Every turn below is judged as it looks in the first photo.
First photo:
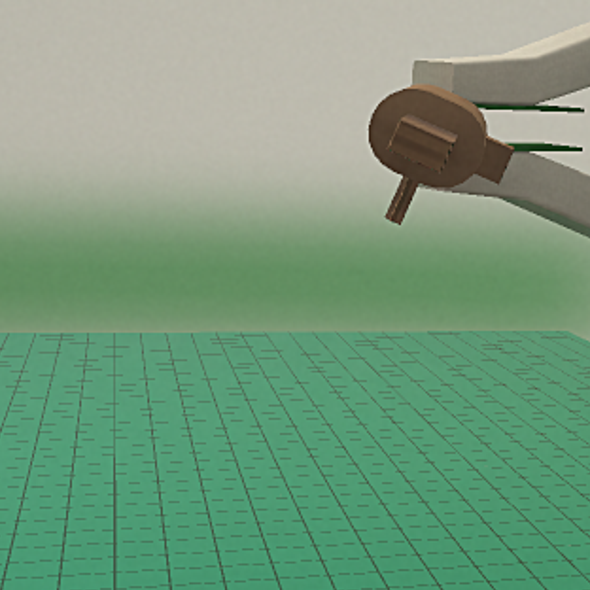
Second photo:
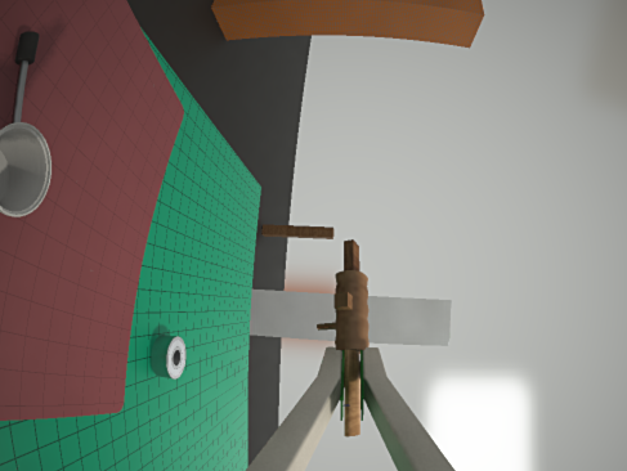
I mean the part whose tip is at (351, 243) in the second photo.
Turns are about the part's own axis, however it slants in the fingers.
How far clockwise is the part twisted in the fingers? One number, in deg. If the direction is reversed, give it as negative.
20
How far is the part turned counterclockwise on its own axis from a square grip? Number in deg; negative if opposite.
-20
